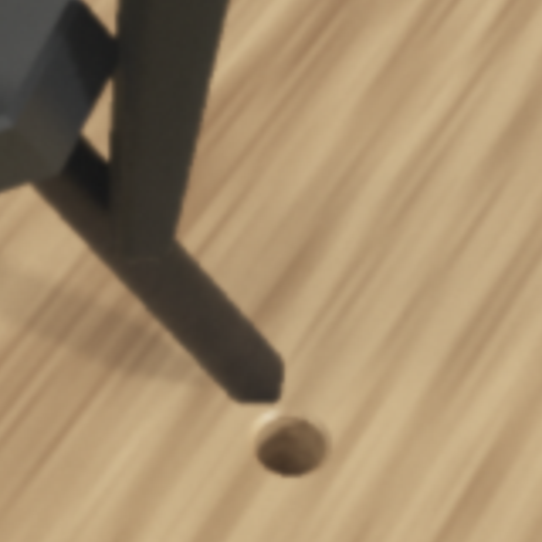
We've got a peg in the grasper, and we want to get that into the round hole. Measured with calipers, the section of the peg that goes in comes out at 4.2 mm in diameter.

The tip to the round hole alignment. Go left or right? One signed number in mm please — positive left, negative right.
-1
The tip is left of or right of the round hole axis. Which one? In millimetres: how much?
Left, 1 mm
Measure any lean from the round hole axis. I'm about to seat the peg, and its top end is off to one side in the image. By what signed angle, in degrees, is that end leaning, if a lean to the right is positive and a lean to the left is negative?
-28°
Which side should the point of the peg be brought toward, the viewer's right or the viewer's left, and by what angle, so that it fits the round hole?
The viewer's left, 28°
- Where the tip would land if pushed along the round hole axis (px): x=270, y=416
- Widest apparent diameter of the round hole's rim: 73 px
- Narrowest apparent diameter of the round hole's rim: 59 px
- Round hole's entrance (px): x=290, y=442
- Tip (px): x=272, y=395
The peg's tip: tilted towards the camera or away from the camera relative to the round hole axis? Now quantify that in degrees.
Away, 6°
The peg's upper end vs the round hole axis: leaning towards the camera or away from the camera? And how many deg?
Towards, 6°
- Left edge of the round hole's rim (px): x=253, y=439
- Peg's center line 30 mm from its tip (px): x=36, y=137
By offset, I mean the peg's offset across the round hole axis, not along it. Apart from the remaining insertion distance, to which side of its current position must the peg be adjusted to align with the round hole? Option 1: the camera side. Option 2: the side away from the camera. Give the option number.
1
